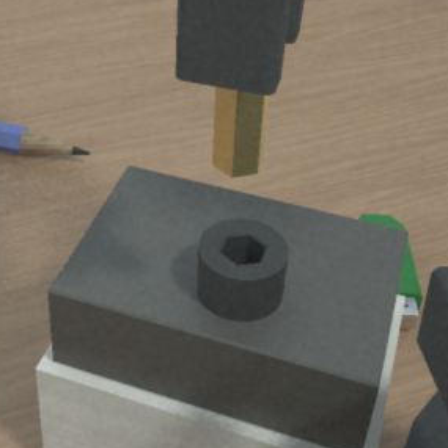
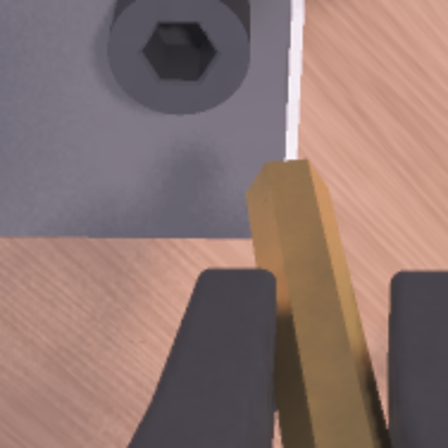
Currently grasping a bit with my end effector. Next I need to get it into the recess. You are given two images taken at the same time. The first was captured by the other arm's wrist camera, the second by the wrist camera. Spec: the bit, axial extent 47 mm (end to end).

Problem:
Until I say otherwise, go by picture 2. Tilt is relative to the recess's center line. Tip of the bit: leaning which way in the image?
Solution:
Left

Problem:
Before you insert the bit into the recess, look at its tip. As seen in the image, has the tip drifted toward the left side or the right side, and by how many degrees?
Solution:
The left side, 5 degrees

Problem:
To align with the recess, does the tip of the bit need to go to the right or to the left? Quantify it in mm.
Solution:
12.8 mm left

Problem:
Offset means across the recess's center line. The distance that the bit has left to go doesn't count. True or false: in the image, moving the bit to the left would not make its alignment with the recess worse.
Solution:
True
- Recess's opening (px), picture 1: (243, 248)
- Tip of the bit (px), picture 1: (237, 163)
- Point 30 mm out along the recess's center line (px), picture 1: (256, 125)
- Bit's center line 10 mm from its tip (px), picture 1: (240, 117)
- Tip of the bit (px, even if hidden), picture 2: (286, 188)
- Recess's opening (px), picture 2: (179, 53)
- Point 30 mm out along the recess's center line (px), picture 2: (165, 183)
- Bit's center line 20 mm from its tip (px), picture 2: (309, 304)
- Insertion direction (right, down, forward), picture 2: [-0.07, -0.47, 0.88]
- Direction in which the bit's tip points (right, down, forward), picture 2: [-0.16, -0.47, 0.87]
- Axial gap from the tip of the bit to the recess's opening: 30.7 mm
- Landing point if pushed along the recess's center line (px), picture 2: (281, 55)
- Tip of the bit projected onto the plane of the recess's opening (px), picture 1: (225, 291)
